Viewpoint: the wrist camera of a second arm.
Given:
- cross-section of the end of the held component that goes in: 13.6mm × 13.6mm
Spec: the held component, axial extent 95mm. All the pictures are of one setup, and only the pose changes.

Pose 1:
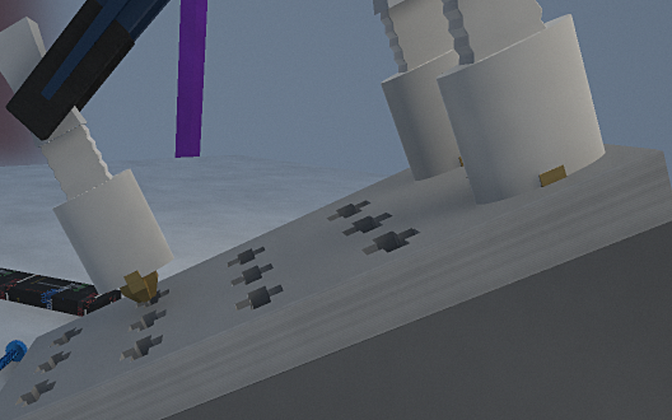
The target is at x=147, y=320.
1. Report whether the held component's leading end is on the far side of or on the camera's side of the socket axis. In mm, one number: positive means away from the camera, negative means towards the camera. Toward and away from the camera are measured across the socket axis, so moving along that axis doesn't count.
12.0
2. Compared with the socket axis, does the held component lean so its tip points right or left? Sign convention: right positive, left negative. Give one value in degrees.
0
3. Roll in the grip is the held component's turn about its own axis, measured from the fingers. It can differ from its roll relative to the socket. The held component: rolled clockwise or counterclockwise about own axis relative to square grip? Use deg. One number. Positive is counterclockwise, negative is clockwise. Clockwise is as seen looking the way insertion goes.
0
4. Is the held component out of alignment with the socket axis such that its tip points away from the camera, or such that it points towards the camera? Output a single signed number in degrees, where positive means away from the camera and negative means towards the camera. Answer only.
0

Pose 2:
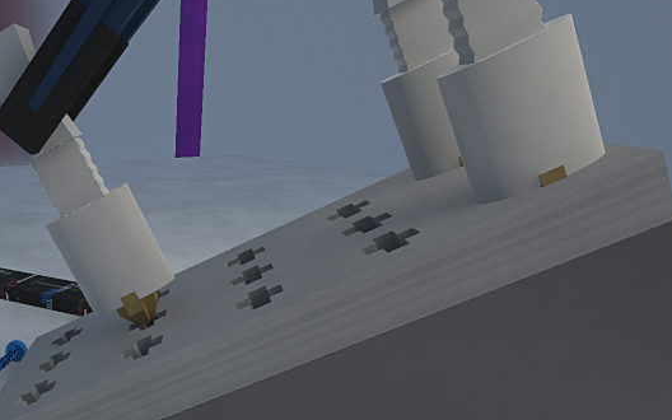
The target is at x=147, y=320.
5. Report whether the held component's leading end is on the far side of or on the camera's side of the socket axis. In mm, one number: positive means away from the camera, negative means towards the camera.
0.0
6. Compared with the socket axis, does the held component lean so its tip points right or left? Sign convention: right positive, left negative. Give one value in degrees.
0
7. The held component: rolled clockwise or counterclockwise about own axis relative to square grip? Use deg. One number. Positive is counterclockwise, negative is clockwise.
0
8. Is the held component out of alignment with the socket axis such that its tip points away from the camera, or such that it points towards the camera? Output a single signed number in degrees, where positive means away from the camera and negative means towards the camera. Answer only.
0
